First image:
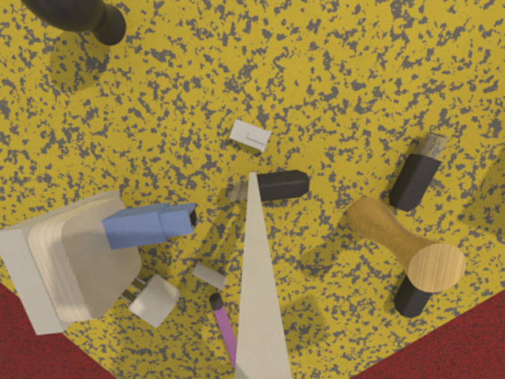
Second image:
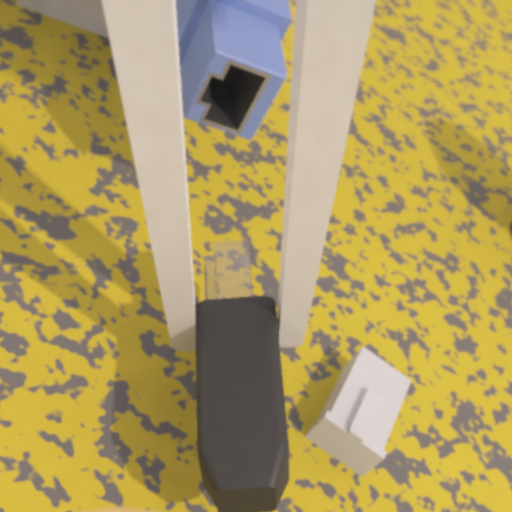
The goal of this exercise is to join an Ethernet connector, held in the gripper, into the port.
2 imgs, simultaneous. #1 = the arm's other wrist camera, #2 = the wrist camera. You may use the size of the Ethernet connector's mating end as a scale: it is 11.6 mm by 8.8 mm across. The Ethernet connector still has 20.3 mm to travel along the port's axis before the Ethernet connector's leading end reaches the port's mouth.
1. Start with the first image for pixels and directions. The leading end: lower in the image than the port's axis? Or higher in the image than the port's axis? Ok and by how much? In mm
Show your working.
Leading end at (228, 191), port at (193, 217)
Gap along the axis ≈ 20.3 mm
Pushed straight in, it lands at (199, 196)
Its miss has a component of 19.8 px toward the top of the picture
Scale that way ≈ 1.58 px/mm
Offset = 19.8 / 1.58 = 12.5 mm
Answer: higher, 12.5 mm
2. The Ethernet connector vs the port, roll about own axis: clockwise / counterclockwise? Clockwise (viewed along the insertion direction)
counterclockwise
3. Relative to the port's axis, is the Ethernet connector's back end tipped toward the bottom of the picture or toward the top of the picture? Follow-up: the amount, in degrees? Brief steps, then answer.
Leading end at (228, 191)
50 mm back along its center line: (304, 182)
If it were straight, that would be at (303, 179)
The difference has a component of 2.9 px toward the bottom of the picture
At about 1.54 px/mm, that's 2.9 / 1.54 = 1.9 mm
Its back end leans asin(1.9 / 50) = 2° that way, so its leading end points toward the top of the picture
Answer: down, 2°
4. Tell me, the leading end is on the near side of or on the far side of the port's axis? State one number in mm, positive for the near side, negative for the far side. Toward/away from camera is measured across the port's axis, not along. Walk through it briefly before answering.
The first image: leading end at (228, 191), port at (193, 217)
The second image: leading end at (233, 261), port at (234, 98)
Let g be the gap along the axis, d the offset away from the first image's camera, and s the offset downward in the first image
s ≈ -12.5 mm
In the first image it looks 24.6 mm out along the axis: 0.95 g + 0.32 d + 0.02 s = 24.6
In the second image it looks -3.9 mm across the axis (right is positive): -0.72 d - 0.7 s = -3.9
Solving: g = 20.2 mm, d = 17.6 mm
Answer: -17.6
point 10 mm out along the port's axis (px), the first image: (209, 214)
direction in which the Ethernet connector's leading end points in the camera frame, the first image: [-0.99, 0.12, 0.08]
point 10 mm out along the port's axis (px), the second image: (238, 134)
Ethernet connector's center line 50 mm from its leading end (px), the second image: (245, 488)
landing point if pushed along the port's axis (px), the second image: (226, 190)
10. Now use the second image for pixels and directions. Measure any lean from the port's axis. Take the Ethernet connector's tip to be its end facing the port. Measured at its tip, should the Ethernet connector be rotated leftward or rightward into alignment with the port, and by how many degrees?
Leftward, 2°
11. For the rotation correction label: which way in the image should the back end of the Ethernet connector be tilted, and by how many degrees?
Right, 2°
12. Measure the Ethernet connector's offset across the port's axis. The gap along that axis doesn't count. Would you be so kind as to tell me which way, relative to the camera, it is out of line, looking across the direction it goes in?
Away from the camera
